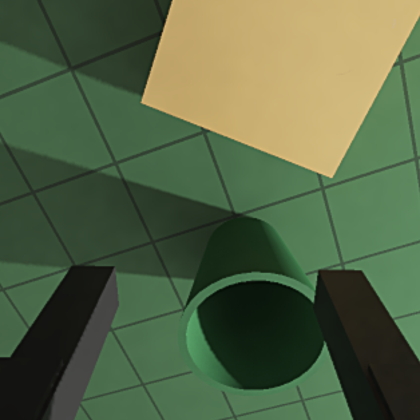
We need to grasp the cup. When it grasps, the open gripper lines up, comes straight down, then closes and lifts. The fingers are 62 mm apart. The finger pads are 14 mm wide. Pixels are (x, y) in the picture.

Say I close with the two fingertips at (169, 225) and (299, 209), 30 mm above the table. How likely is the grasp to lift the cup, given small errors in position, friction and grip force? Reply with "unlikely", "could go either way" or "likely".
unlikely
